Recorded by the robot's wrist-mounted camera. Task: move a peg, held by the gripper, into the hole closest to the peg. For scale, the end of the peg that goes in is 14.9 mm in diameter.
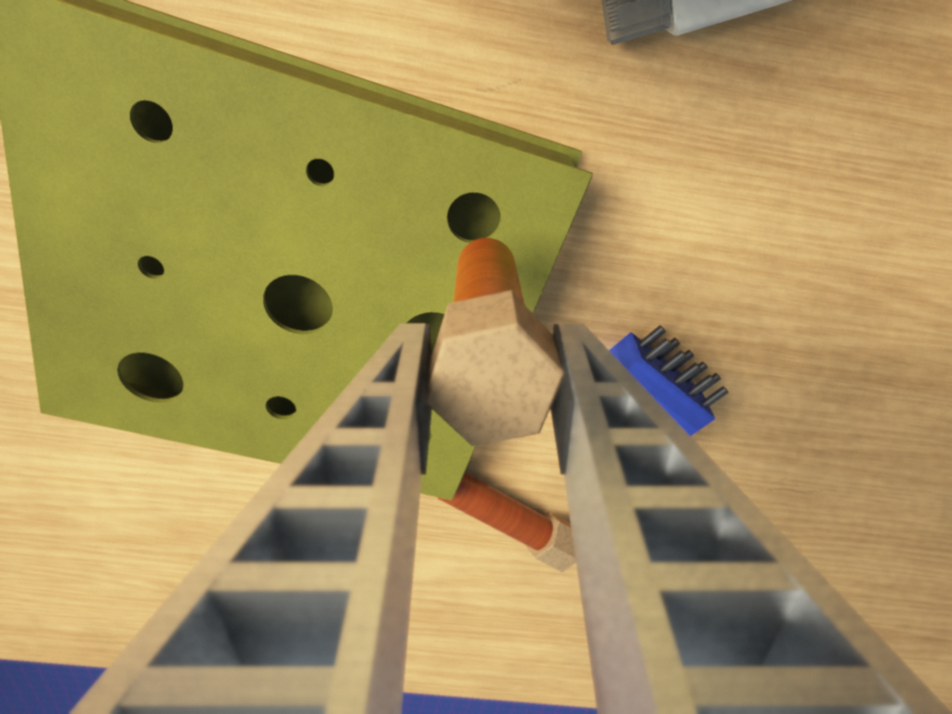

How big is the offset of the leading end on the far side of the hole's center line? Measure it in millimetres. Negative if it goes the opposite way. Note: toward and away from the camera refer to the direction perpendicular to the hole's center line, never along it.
5
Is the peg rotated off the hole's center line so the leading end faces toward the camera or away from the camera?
away
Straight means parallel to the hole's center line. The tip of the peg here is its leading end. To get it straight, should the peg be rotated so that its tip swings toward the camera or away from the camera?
Toward the camera
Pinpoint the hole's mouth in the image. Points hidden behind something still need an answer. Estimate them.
(473, 218)
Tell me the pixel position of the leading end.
(486, 266)
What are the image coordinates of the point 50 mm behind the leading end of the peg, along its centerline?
(490, 341)
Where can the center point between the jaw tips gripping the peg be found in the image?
(491, 359)
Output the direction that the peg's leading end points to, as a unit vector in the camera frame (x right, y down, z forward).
[0.00, -0.41, 0.91]
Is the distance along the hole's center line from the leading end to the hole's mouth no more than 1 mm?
no
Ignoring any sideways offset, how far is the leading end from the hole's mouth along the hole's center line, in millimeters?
20 mm
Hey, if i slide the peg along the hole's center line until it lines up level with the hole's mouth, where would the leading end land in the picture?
(485, 233)
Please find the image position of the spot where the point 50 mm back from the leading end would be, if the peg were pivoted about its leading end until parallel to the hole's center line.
(490, 386)
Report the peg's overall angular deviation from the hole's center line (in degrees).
11°
